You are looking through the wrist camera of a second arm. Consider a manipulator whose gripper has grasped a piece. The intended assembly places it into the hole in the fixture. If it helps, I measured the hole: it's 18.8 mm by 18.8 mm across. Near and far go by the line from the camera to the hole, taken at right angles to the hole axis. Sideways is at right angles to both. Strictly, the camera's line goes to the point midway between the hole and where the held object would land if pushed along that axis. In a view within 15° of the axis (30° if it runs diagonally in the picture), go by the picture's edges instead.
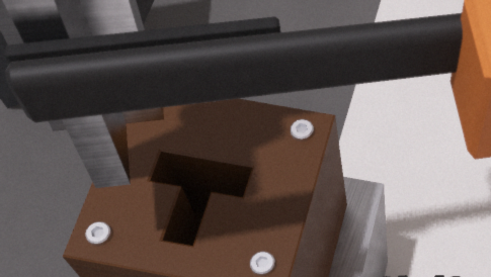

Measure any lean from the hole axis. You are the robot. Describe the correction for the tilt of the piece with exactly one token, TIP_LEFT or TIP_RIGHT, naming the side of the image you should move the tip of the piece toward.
TIP_RIGHT
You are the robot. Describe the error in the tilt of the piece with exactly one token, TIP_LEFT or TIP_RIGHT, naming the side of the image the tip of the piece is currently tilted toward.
TIP_LEFT
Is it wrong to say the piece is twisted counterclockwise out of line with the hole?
No
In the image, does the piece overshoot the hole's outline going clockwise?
No.
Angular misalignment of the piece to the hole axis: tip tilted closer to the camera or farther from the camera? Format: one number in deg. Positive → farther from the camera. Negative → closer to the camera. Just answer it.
3
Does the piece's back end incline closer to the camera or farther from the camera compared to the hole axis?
Closer
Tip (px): (111, 142)
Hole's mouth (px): (191, 199)
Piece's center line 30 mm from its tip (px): (65, 31)
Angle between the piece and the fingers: 88°
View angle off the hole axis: 31°
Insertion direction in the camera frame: [-0.02, 0.43, 0.90]
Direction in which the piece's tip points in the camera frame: [-0.11, 0.41, 0.90]
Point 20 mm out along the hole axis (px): (166, 145)
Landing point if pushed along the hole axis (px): (145, 201)
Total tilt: 5°
